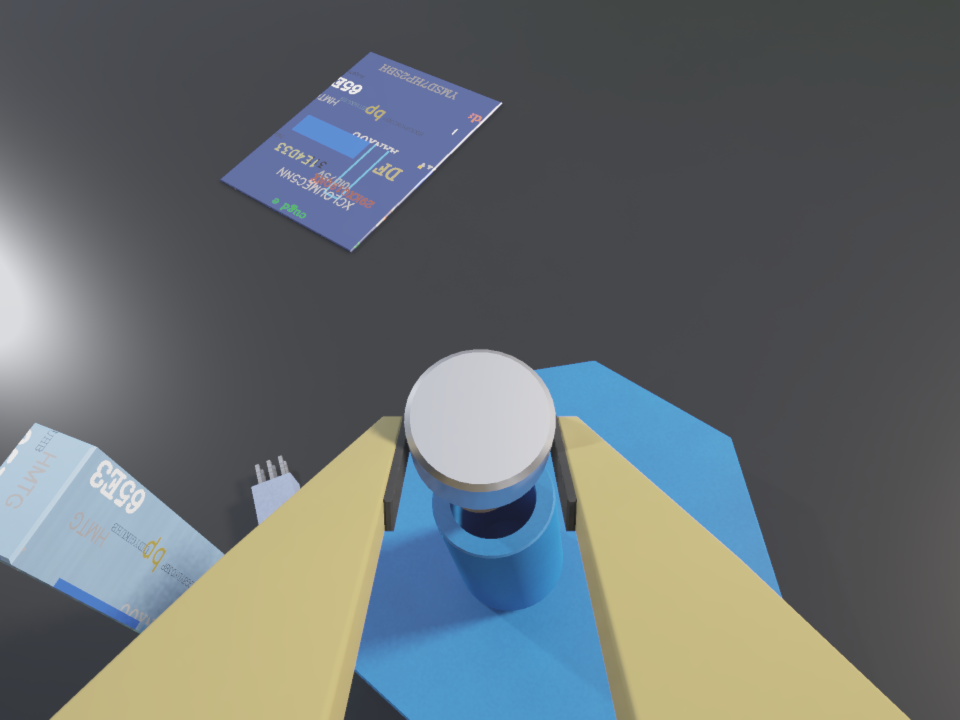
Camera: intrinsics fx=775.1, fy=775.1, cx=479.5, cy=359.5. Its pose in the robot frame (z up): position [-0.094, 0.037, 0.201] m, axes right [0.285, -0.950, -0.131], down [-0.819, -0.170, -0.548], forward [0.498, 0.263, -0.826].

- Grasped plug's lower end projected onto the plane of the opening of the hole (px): [482, 486]

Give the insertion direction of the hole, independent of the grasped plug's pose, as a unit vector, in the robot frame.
[0.00, 0.00, -1.00]
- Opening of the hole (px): [492, 497]

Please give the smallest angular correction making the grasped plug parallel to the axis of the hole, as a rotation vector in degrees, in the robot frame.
[-10, 7, 0]

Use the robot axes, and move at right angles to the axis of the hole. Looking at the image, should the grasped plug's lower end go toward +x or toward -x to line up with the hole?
-x

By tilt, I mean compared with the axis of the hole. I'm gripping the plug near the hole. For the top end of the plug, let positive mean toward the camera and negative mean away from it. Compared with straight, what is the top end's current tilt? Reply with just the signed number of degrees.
11
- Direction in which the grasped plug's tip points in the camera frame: [0.00, 0.41, 0.91]

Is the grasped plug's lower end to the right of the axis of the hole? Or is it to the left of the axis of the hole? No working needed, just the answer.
Left

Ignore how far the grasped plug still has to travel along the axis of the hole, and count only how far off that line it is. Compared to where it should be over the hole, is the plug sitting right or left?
left
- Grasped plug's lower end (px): [480, 477]

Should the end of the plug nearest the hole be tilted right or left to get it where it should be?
right

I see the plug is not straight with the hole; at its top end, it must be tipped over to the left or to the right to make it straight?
It must be tipped to the left.
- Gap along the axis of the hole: 5 mm

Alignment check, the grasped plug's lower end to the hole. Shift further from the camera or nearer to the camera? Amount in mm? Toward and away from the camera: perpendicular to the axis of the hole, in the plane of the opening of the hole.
Nearer, 3 mm
